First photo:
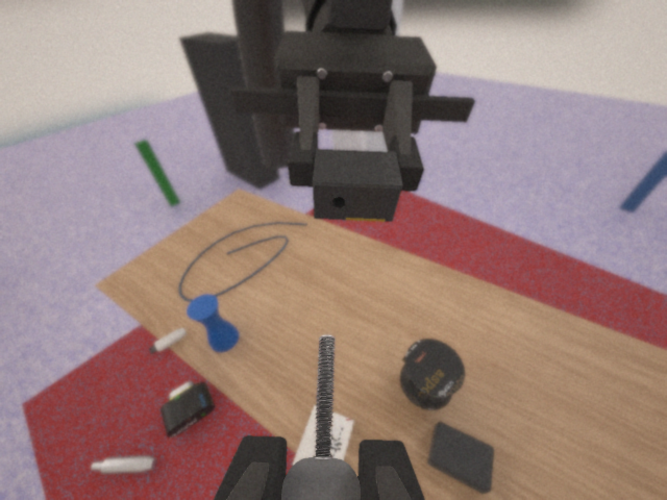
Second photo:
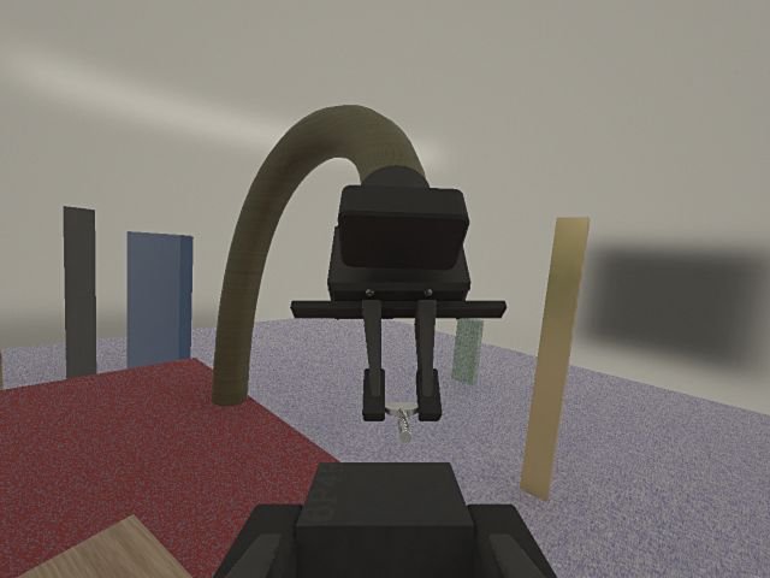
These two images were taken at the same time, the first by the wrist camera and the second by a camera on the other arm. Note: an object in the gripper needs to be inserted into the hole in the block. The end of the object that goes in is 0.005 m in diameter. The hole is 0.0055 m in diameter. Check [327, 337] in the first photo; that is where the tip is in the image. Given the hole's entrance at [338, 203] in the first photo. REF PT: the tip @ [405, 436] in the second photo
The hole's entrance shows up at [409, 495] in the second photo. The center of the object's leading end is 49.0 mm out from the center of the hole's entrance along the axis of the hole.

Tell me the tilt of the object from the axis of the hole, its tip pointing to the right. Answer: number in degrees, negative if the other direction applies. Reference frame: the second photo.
0

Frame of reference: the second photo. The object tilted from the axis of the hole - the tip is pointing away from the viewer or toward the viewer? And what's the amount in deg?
toward, 2°

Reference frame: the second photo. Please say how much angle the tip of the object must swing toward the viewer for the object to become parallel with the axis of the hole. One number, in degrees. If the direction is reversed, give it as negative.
-2

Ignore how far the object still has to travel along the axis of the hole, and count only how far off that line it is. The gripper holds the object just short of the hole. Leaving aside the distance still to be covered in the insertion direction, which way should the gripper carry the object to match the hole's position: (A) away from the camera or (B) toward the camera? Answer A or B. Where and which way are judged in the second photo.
B

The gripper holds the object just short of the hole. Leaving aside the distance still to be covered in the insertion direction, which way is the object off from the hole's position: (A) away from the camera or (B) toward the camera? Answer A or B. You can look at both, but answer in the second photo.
A
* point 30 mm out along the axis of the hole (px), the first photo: [337, 268]
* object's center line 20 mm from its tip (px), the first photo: [324, 417]
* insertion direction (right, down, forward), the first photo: [0.02, -0.78, 0.62]
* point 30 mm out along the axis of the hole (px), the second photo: [402, 439]
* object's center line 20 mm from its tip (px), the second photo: [403, 418]
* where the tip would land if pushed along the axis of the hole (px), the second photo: [419, 527]
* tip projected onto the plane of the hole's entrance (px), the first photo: [331, 217]
